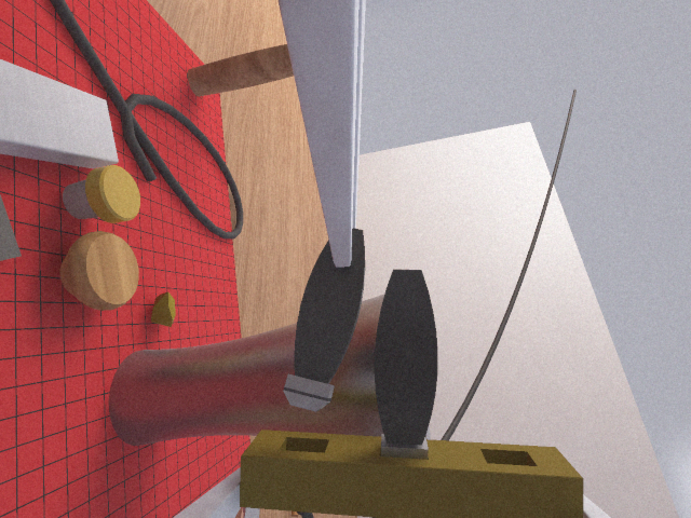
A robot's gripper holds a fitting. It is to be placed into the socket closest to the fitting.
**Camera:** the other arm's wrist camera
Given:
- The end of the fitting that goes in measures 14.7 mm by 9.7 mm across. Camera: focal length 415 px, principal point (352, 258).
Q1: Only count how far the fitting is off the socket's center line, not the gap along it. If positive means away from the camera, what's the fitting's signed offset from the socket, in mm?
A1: -1.8 mm
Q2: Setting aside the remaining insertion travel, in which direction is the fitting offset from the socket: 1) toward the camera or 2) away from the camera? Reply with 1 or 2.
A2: 1
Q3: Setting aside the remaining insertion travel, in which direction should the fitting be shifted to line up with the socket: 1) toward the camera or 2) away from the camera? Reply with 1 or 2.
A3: 2
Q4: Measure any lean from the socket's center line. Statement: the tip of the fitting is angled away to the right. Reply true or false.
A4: false
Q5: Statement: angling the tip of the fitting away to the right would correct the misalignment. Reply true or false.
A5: true
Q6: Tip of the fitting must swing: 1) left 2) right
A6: 2
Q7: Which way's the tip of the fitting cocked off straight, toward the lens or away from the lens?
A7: Toward
